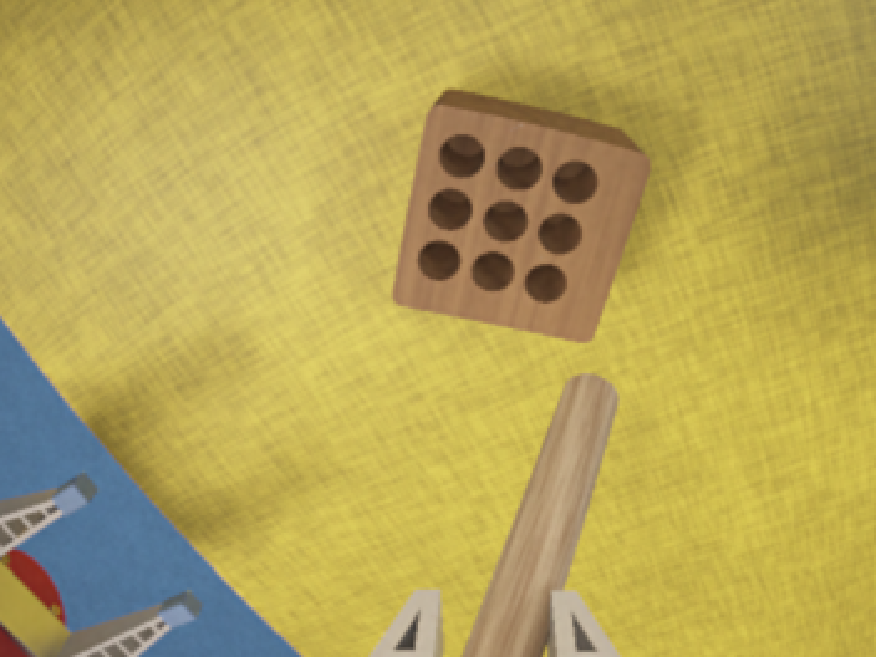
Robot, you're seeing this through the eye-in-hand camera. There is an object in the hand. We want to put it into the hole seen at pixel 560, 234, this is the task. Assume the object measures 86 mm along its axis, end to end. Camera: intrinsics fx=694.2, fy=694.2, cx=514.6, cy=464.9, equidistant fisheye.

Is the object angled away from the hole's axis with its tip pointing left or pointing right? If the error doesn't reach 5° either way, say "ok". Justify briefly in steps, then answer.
Tip at (591, 396)
50 mm back along its center line: (527, 585)
If it were straight, that would be at (621, 561)
The difference has a component of 100.2 px left
At about 6.03 px/mm, that's 100.2 / 6.03 = 16.6 mm
Its back end leans asin(16.6 / 50) = 19° that way, so its tip points right
So: right

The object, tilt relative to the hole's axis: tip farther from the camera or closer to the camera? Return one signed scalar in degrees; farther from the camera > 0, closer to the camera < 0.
-6

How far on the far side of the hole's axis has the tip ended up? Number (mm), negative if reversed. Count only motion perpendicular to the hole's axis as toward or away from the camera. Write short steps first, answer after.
Tip at (591, 396), hole at (560, 234)
Gap along the axis ≈ 71.9 mm
Pushed straight in, it lands at (565, 273)
Its miss has a component of 39.2 px farther from the camera
Scale that way ≈ 3.06 px/mm
Offset = 39.2 / 3.06 = 12.8 mm
So: +12.8
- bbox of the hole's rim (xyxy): [537, 213, 582, 254]
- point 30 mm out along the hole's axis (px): (568, 270)
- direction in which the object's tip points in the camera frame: [0.29, -0.71, 0.64]
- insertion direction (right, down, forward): [-0.01, -0.61, 0.79]
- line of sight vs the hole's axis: 19°
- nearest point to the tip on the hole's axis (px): (584, 344)
